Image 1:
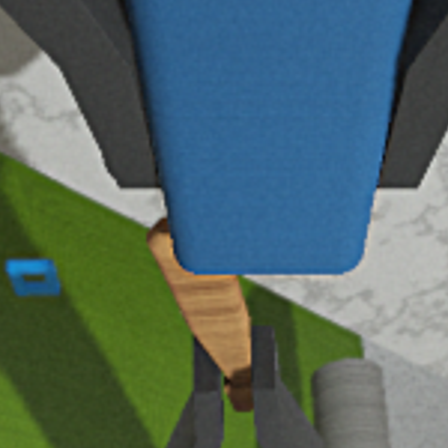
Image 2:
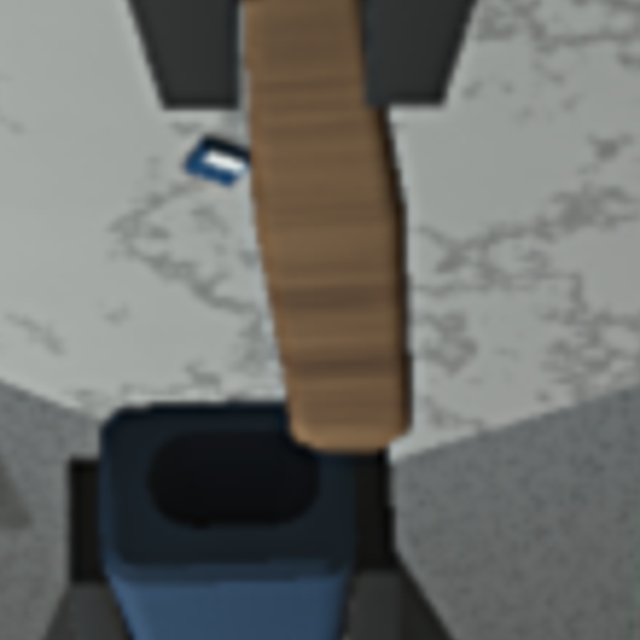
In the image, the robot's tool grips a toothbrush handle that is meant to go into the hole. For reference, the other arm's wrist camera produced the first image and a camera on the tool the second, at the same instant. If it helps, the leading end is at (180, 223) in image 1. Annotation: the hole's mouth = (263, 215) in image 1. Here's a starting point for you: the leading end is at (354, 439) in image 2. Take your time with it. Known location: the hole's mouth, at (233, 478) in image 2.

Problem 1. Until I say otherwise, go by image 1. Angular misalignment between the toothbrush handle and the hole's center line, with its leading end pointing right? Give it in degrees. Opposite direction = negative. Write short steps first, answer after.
Leading end at (180, 223)
50 mm back along its center line: (222, 332)
If it were straight, that would be at (203, 359)
The difference has a component of 21.9 px right
At about 3.96 px/mm, that's 21.9 / 3.96 = 5.5 mm
Its back end leans asin(5.5 / 50) = 6° that way, so its leading end points left
So: -6

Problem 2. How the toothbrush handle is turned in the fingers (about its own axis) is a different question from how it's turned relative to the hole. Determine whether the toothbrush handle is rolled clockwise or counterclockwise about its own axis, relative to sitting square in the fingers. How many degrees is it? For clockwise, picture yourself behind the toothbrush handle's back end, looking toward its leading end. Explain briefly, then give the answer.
Across its leading end, its midline runs from (156, 225) to (203, 221)
Square in the fingers, that would run from (156, 225) to (203, 221)
So it's rolled about 0°
So: 0 degrees

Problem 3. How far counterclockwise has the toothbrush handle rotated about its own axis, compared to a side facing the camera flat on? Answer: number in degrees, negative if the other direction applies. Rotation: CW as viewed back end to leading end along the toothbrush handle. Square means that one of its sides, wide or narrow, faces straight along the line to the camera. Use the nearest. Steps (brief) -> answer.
Across its leading end, its midline runs from (156, 225) to (203, 221)
Square to the camera, that would run from (157, 233) to (202, 213)
So it's rolled about 19° counterclockwise
So: +19

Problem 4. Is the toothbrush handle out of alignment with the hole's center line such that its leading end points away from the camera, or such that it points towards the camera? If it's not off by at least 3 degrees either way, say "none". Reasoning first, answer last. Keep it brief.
Leading end at (180, 223)
50 mm back along its center line: (222, 332)
If it were straight, that would be at (203, 359)
The difference has a component of 24.3 px away from the camera
At about 3.62 px/mm, that's 24.3 / 3.62 = 6.7 mm
Its back end leans asin(6.7 / 50) = 8° that way, so its leading end points towards the camera
So: Towards

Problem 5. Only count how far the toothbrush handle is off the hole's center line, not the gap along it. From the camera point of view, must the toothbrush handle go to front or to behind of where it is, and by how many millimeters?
To front, 3.9 mm

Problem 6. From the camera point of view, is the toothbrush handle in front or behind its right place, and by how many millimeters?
Behind, 3.9 mm
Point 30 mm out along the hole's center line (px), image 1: (264, 311)
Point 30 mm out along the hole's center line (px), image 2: (223, 376)
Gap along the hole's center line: 5.4 mm
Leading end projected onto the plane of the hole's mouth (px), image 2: (352, 455)
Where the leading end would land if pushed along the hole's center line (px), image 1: (176, 203)

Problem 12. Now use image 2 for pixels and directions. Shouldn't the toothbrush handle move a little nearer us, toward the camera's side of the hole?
Yes

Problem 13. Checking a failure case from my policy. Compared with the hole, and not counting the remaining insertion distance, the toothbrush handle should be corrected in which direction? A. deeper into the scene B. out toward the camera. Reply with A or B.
B

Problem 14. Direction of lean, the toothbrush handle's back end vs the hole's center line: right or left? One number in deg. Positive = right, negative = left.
-6
